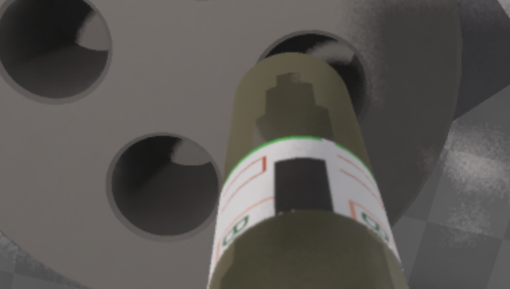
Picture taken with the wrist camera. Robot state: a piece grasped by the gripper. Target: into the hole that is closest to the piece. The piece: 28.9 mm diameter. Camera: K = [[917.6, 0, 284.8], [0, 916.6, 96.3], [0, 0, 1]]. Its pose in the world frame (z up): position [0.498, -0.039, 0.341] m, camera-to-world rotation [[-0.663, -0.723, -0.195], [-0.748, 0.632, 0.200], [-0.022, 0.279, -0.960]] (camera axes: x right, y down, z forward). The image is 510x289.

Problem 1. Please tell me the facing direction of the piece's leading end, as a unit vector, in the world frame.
[0.02, 0.03, -1.00]

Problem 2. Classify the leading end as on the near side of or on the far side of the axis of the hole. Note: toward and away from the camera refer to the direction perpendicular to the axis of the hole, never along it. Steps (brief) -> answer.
Leading end at [291, 108], hole at [311, 89]
Gap along the axis ≈ 20.3 mm
Pushed straight in, it lands at [292, 86]
Its miss has a component of 3.0 px to the near side
Scale that way ≈ 3.61 px/mm
Offset = 3.0 / 3.61 = 0.8 mm
Answer: Near side

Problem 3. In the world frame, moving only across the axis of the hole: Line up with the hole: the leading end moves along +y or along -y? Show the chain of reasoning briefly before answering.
Move right ≈ 4.9 mm, along [-0.67, -0.74, 0.00]
Move to the far side ≈ 0.8 mm, along [-0.74, 0.67, 0.00]
y: 4.9 × -0.74 + 0.8 × 0.67 = -3.1 mm
Answer: -y

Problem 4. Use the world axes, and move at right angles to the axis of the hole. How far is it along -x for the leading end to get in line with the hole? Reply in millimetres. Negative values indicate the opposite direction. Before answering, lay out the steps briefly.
Move right ≈ 4.9 mm, along [-0.67, -0.74, 0.00]
Move to the far side ≈ 0.8 mm, along [-0.74, 0.67, 0.00]
x: 4.9 × -0.67 + 0.8 × -0.74 = -3.9 mm
Answer: 3.9

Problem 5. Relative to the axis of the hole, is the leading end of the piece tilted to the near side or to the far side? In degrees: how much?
0°

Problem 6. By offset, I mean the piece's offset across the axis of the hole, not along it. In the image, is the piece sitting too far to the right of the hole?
No

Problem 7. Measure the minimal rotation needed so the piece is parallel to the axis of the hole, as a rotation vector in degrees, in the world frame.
[-2, 1, 0]

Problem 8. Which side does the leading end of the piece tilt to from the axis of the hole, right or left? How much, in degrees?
Left, 2°

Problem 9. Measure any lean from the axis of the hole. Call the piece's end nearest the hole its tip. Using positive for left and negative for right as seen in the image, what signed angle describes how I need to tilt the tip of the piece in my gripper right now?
-2°
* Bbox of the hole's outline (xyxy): [255, 35, 367, 142]
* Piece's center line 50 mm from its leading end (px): [297, 183]
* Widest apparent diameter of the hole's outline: 112 px
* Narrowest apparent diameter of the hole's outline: 107 px
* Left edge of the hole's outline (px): [255, 88]
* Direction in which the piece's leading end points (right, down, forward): [-0.02, -0.28, 0.96]
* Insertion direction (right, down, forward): [0.02, -0.28, 0.96]
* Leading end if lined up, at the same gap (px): [311, 112]
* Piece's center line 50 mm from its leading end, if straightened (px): [287, 184]
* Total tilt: 2°
